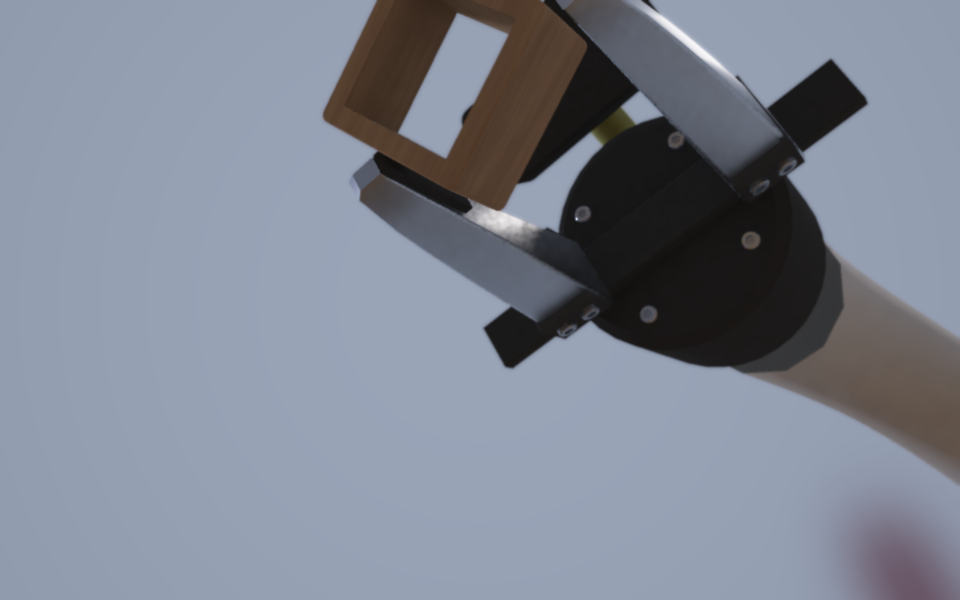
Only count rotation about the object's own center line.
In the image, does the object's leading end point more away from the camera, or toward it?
toward
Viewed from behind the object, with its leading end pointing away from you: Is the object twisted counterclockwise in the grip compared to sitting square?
no
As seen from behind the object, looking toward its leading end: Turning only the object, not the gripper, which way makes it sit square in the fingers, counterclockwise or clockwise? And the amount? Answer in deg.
counterclockwise, 26°
